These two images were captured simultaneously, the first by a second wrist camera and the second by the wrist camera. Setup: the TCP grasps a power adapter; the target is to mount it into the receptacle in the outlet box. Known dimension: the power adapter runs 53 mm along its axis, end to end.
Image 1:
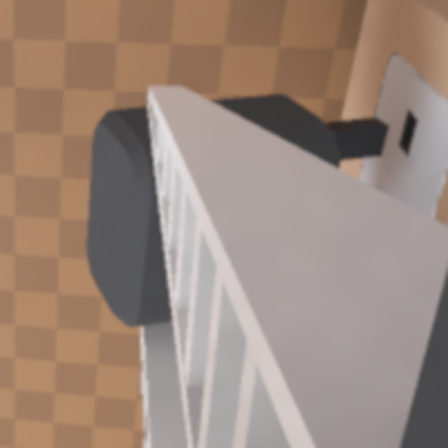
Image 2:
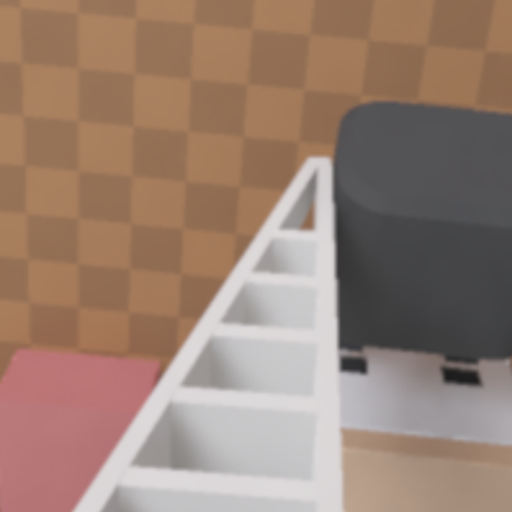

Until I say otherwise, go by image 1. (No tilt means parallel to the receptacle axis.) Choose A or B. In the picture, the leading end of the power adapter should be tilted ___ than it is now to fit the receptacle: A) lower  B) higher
A
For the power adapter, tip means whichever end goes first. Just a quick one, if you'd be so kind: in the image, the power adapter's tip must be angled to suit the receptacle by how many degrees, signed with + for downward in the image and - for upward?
+9°
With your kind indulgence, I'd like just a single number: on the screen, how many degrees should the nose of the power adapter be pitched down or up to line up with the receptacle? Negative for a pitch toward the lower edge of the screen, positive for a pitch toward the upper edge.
-9°
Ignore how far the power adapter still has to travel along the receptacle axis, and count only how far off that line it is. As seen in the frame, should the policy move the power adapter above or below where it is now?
Above
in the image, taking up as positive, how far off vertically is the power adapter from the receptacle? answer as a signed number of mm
-0.8 mm
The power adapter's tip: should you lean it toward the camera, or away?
toward
